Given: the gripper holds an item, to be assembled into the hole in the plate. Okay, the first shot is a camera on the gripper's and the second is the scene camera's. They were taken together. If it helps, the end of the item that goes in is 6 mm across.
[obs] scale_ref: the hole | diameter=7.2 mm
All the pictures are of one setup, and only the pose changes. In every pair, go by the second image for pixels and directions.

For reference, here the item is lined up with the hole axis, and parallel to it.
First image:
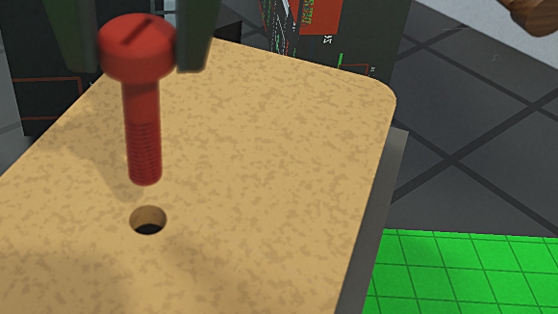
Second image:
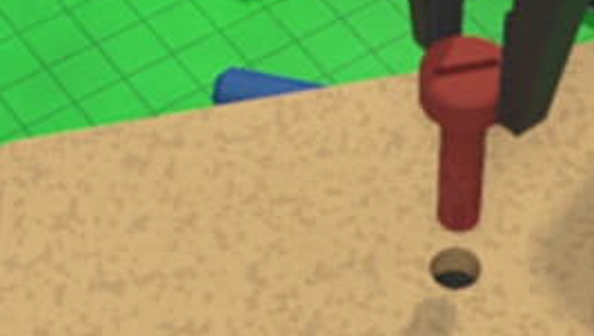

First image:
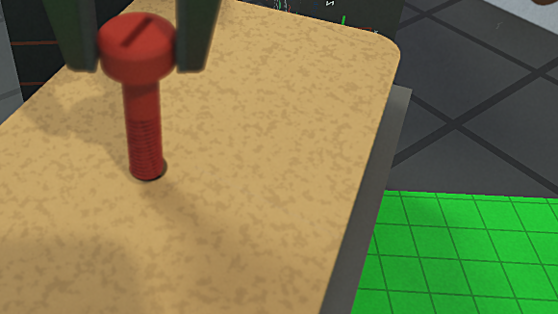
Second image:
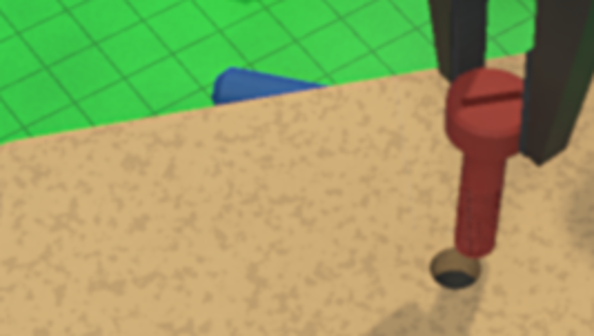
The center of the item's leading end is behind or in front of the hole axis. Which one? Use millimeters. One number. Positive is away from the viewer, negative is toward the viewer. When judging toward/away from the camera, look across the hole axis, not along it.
2.2

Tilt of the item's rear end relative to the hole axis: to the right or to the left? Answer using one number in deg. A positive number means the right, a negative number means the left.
2
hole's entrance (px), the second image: [455, 268]
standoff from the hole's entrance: 3.3 mm

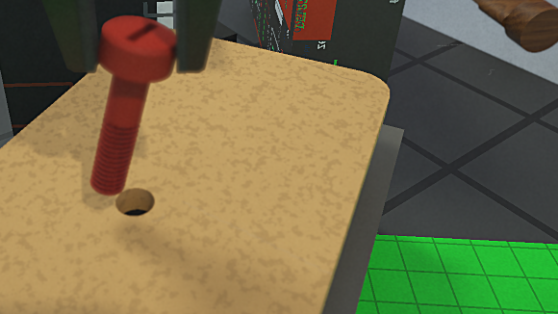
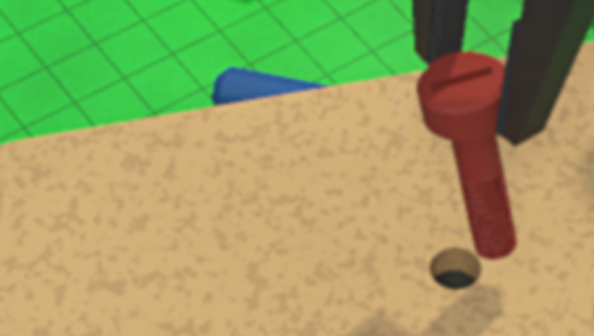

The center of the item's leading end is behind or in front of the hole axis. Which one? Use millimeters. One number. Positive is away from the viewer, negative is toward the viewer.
-0.7

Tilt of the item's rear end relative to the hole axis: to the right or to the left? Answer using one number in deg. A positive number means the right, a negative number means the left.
-12
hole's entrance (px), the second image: [455, 268]
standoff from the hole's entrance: 7.1 mm
